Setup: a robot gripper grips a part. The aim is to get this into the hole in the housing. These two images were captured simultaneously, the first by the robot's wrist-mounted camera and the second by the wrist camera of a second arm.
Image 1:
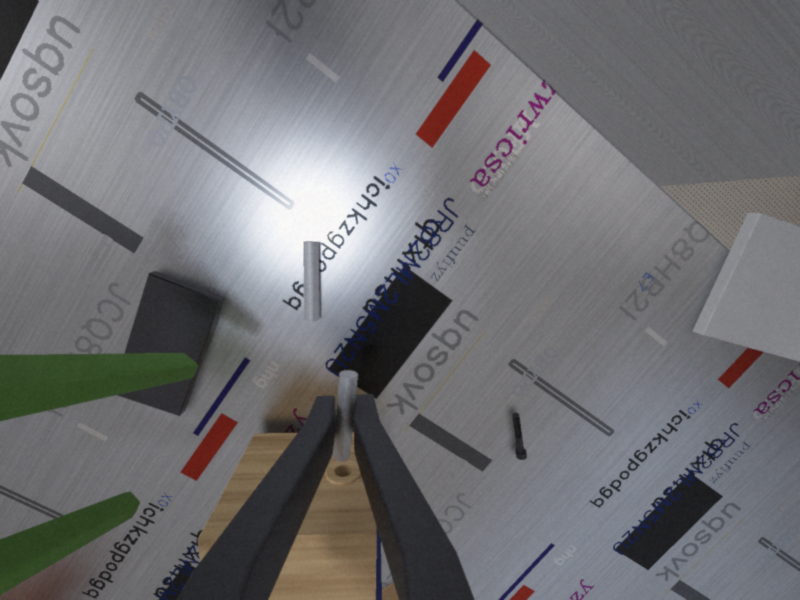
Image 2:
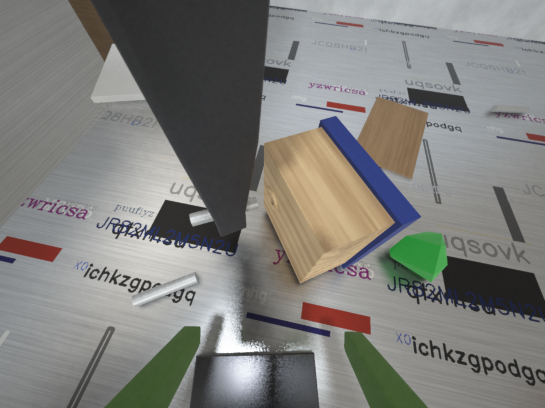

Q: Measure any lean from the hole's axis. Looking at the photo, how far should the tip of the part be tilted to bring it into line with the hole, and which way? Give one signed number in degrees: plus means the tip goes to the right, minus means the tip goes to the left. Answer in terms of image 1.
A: 5°
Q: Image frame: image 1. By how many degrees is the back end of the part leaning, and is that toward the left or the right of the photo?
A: 5°, toward the right.
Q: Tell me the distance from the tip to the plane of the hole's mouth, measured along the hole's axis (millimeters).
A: 9.4 mm
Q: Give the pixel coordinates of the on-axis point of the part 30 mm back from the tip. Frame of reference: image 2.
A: [206, 216]
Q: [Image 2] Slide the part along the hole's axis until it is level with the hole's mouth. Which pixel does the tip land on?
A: [271, 197]
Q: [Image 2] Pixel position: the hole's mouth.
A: [270, 199]
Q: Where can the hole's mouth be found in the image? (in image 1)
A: [343, 470]
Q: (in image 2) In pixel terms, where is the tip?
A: [256, 202]
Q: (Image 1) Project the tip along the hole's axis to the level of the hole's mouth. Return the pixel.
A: [341, 474]
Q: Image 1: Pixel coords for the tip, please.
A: [341, 456]
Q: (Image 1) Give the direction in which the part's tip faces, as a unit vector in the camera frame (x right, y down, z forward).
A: [-0.11, 0.97, 0.22]
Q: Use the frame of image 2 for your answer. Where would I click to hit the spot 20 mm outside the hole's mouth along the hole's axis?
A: [240, 209]
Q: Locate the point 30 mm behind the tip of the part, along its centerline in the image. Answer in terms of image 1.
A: [347, 392]
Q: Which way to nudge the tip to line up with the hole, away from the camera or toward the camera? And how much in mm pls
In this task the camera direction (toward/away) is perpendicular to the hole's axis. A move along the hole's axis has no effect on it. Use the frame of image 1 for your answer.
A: Away, 2.7 mm
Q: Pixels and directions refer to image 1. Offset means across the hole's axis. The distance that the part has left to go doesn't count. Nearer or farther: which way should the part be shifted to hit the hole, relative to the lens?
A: Farther
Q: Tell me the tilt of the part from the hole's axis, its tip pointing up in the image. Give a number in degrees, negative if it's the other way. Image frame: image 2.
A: -4
